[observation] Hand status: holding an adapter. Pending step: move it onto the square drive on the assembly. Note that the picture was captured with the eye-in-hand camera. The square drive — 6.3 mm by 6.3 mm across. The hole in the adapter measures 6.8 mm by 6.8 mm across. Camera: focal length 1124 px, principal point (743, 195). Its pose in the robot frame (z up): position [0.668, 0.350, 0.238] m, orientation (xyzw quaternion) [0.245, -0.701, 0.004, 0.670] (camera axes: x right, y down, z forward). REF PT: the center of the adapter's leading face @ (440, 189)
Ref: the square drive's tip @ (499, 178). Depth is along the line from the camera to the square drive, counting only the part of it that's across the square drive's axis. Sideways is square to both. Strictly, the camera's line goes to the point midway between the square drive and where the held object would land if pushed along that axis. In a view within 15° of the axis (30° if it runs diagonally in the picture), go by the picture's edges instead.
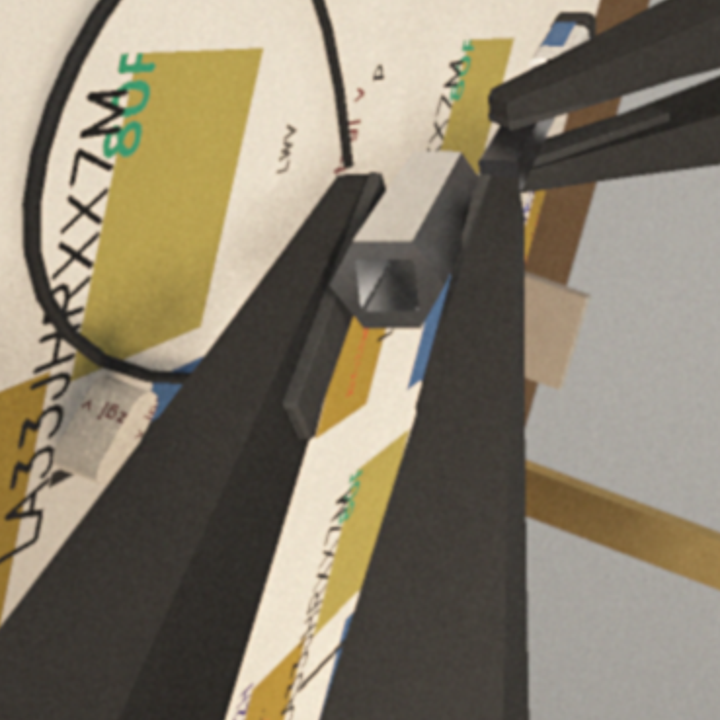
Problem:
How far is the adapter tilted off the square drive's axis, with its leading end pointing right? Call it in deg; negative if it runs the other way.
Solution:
-2
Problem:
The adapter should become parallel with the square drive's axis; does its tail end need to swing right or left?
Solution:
left
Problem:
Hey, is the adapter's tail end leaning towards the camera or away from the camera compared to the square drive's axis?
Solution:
towards
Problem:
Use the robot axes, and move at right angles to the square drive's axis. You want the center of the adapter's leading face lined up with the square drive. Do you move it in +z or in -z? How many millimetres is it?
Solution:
+z, 4.7 mm
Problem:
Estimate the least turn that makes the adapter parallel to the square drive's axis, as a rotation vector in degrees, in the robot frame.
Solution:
[-2, 1, 2]
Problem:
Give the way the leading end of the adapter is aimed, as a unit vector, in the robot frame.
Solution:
[-0.73, -0.63, -0.25]
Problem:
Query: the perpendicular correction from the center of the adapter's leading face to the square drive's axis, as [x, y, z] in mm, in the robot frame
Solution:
[-5.5, 4.3, 4.7]
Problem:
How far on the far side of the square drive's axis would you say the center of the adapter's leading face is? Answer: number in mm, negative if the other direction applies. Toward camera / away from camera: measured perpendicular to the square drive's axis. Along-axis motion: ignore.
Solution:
-5.1
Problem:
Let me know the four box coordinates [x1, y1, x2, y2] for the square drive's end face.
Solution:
[478, 159, 519, 196]
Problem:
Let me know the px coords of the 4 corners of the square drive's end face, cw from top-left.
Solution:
(478, 159), (517, 160), (519, 196), (480, 195)
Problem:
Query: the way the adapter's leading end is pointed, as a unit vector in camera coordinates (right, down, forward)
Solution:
[-0.04, -0.38, 0.92]
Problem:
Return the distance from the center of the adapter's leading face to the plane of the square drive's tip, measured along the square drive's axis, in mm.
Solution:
22.4 mm
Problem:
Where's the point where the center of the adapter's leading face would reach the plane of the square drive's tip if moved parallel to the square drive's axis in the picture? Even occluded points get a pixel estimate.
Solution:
(476, 132)
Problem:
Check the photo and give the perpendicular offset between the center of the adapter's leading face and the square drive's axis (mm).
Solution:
8.4 mm
